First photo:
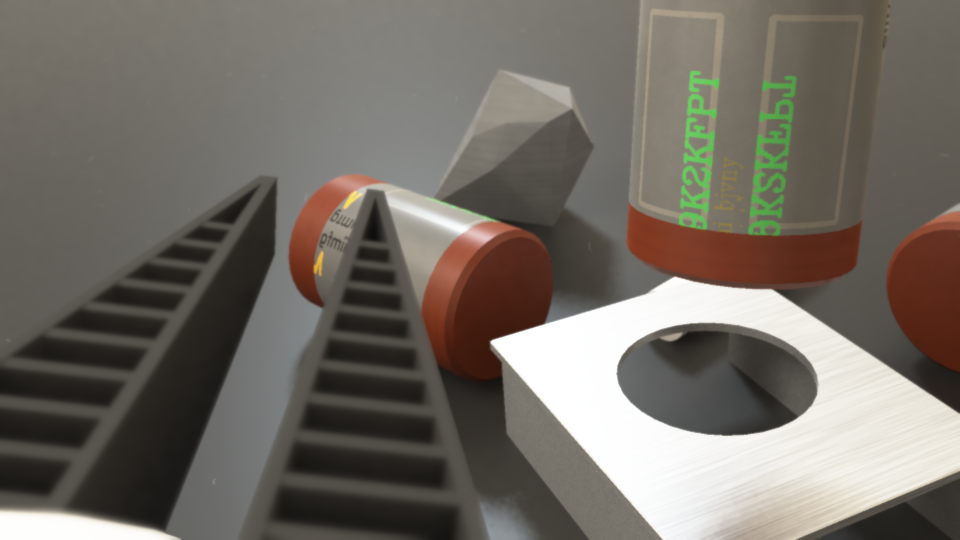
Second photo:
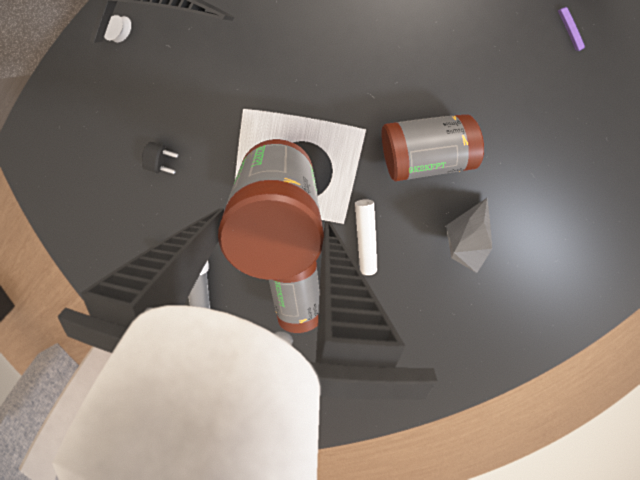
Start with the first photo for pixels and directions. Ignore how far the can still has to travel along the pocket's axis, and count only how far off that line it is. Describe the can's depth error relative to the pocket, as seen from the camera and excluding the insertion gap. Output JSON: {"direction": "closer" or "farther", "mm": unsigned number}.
{"direction": "closer", "mm": 18.6}
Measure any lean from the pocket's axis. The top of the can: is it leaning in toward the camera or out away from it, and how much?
Out away from the camera, 12 degrees
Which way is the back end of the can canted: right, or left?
It's canted right.
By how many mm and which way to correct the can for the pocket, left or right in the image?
4.1 mm left
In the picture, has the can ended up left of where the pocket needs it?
No
